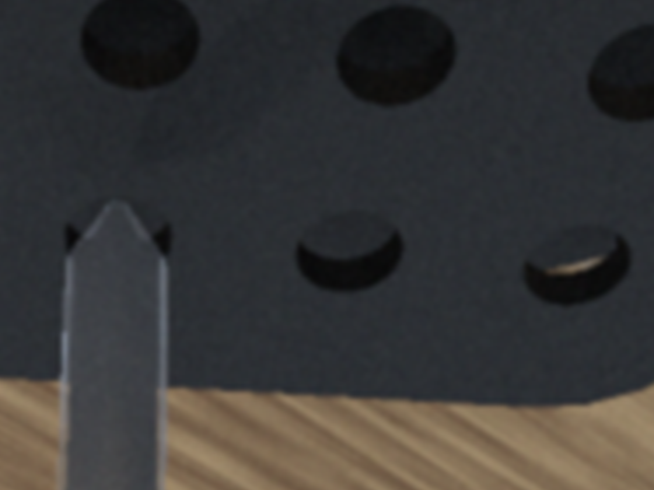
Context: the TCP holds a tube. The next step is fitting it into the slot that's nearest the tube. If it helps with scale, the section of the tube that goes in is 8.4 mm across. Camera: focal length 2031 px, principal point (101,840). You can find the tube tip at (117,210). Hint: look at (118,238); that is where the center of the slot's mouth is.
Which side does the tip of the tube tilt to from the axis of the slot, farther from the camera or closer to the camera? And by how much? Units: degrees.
2 degrees farther

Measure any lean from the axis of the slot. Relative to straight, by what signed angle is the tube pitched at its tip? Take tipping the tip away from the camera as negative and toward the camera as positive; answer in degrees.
-2°

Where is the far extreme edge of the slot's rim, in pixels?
(118,279)

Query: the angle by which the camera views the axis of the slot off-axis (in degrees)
43

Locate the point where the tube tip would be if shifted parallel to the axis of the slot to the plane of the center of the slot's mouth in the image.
(117,178)

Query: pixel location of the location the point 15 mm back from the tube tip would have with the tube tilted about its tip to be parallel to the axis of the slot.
(118,338)

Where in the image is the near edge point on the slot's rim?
(118,196)

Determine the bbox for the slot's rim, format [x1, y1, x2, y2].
[64, 196, 172, 279]

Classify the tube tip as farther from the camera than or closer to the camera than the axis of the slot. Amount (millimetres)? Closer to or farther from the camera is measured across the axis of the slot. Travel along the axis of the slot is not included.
7 mm closer

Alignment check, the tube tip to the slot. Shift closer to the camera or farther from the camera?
farther

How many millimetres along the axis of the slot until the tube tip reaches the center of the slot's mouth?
4 mm

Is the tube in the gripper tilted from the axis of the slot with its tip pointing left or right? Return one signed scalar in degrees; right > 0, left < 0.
1

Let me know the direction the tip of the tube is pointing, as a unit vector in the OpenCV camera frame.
[0.02, -0.84, 0.55]
